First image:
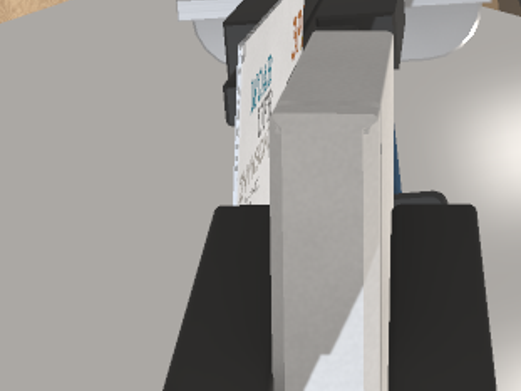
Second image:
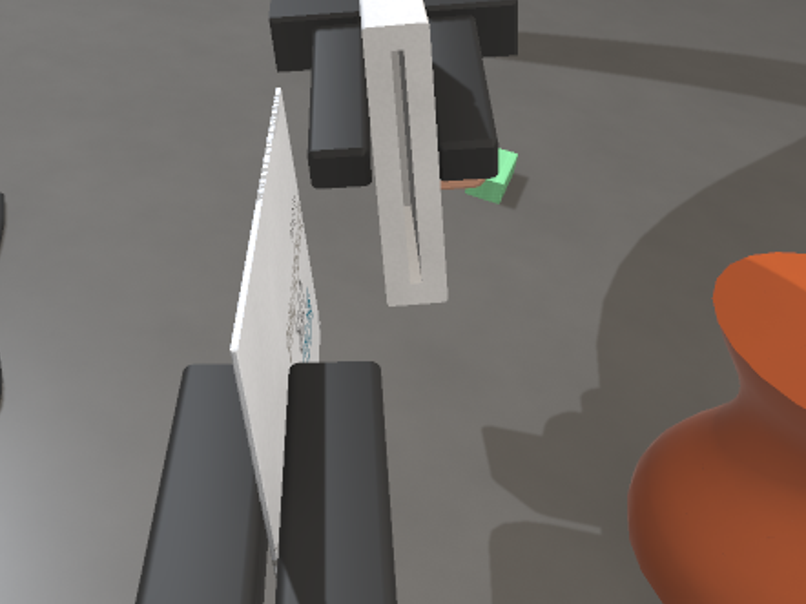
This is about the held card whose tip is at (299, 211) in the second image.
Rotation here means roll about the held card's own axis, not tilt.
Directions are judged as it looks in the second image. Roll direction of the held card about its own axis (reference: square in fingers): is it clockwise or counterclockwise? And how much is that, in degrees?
Counterclockwise, 6 degrees
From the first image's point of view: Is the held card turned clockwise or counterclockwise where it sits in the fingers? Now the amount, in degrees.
Clockwise, 6 degrees
